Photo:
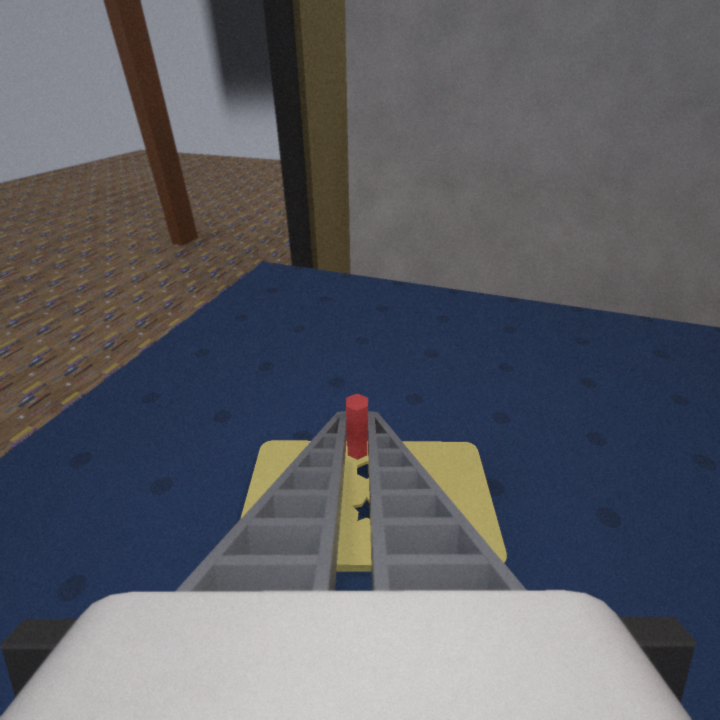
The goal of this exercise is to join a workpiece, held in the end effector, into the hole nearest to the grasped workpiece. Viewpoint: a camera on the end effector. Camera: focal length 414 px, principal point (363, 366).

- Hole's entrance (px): (366, 469)
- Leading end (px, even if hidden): (357, 452)
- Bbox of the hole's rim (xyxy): [356, 461, 376, 478]
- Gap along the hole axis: 0.0127 m
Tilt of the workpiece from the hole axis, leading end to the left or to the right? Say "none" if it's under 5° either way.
none
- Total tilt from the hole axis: 0°
